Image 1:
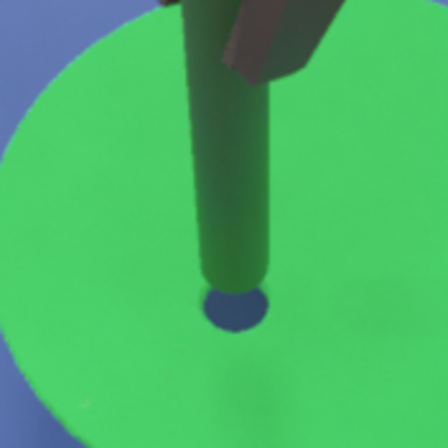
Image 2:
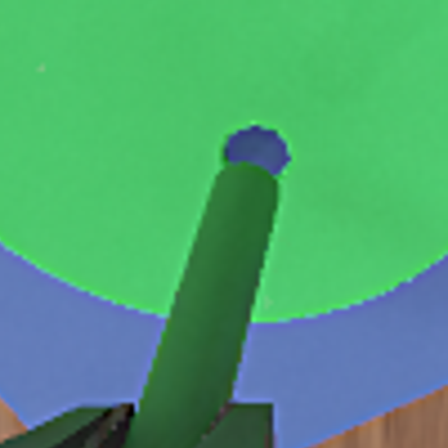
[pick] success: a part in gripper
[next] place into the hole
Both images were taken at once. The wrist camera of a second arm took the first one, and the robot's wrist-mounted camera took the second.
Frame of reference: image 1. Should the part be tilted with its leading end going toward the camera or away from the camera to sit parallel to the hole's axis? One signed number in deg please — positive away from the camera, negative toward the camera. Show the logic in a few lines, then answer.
Leading end at (234, 263)
50 mm back along its center line: (227, 46)
If it were straight, that would be at (227, 47)
The difference has a component of 0.3 px away from the camera
At about 6.25 px/mm, that's 0.3 / 6.25 = 0.0 mm
Its back end leans asin(0.0 / 50) = 0° that way
Final answer: 0

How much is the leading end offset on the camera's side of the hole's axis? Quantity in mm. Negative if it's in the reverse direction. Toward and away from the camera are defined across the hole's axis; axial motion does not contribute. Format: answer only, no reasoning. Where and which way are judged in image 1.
0.0
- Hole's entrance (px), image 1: (235, 301)
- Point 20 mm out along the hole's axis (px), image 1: (233, 232)
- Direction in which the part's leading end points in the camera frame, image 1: [0.02, 0.55, 0.84]
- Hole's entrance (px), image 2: (256, 157)
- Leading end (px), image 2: (246, 191)
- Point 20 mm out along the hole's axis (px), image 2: (238, 221)
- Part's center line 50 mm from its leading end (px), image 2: (186, 399)
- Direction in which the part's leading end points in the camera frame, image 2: [-0.02, -0.49, 0.87]
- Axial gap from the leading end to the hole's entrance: 11.3 mm
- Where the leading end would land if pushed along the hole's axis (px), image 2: (256, 157)
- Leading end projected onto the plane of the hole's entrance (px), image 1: (235, 301)

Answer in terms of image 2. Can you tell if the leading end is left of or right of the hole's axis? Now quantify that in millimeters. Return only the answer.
0.0 mm
